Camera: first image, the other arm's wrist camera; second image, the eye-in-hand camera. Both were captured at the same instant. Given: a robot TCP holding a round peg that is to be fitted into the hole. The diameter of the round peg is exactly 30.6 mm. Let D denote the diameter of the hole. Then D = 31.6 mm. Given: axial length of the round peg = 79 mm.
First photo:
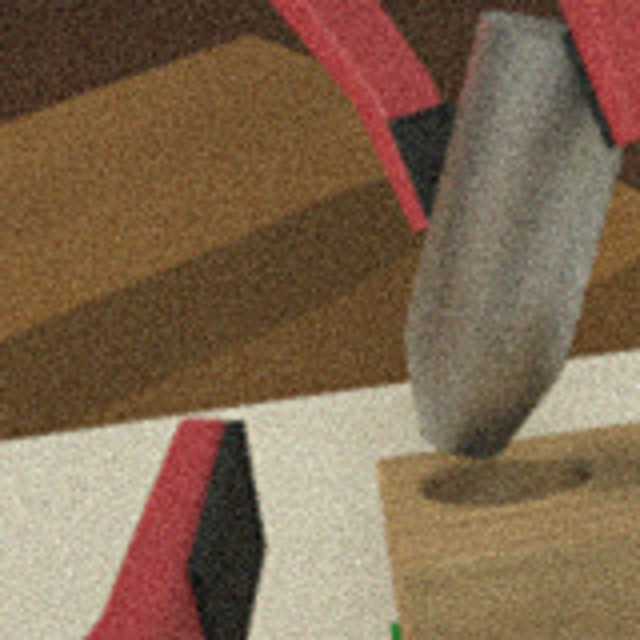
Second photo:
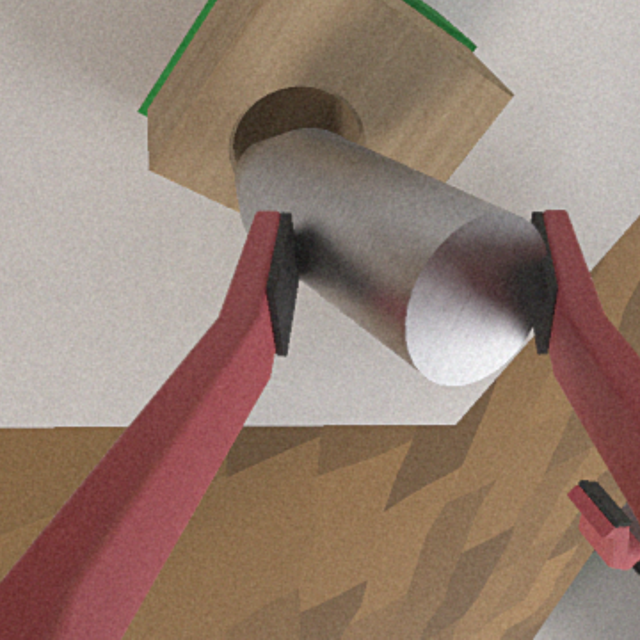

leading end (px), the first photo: (461,439)
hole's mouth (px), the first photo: (506,477)
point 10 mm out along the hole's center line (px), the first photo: (500,426)
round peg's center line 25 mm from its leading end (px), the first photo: (492,317)
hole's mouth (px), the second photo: (298,147)
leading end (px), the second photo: (267,173)
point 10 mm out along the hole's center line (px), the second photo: (305,166)
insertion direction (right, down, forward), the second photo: [-0.29, -0.51, 0.81]
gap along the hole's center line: 7 mm
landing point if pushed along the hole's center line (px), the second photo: (263,159)
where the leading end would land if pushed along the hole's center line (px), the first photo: (465,475)

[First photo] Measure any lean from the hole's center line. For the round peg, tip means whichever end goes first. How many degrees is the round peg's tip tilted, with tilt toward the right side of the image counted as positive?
-20°

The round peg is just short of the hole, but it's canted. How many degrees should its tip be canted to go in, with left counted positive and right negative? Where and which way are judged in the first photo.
-20°

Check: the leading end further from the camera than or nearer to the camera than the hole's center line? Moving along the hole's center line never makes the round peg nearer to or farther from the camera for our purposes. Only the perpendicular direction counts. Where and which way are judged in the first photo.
further

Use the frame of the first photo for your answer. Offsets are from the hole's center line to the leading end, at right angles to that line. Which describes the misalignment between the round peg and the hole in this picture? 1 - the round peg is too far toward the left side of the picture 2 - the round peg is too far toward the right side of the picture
1

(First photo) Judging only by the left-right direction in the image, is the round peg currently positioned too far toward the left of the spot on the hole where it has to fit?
Yes

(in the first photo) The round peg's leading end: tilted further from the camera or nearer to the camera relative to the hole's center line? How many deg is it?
9° further

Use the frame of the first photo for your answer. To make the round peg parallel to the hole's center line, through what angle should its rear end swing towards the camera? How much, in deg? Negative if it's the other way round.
-9

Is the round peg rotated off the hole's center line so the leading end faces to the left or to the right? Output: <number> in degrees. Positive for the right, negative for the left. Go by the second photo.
-21
